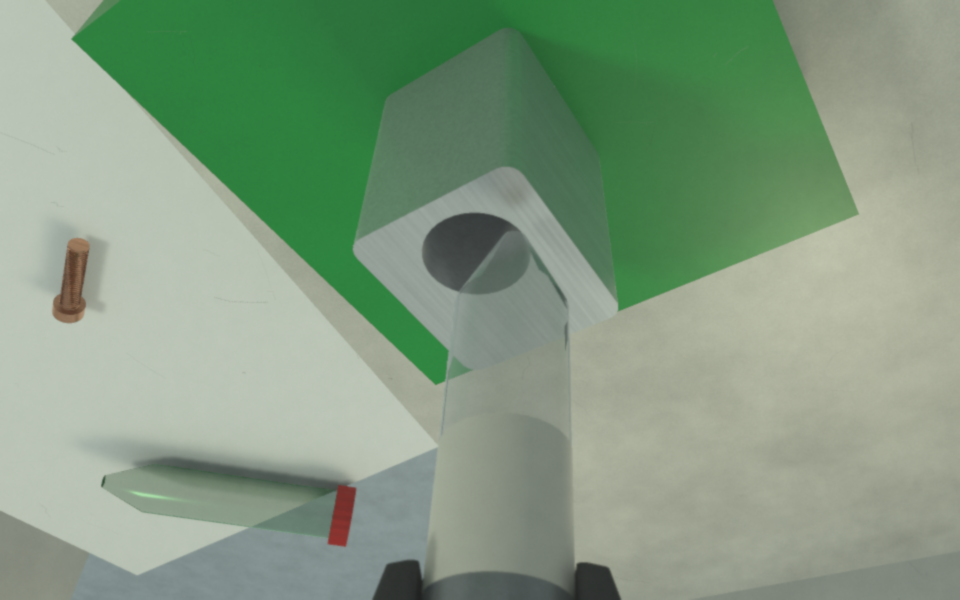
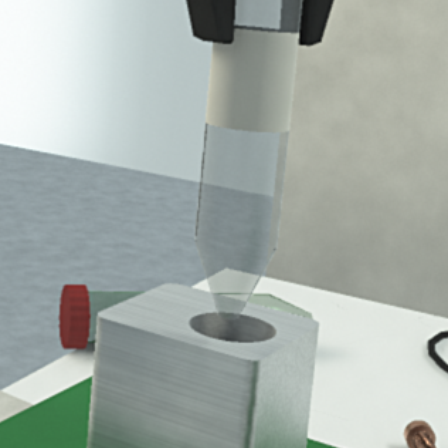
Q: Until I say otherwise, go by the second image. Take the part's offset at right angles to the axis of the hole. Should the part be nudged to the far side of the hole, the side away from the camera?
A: Yes
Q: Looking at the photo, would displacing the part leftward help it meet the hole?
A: No
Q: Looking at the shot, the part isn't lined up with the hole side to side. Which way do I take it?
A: Right
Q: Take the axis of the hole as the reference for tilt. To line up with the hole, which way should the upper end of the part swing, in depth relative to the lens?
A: Toward the lens
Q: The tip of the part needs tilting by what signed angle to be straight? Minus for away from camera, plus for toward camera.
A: -3°
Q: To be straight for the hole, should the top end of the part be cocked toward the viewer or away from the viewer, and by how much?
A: Toward the viewer, 3°
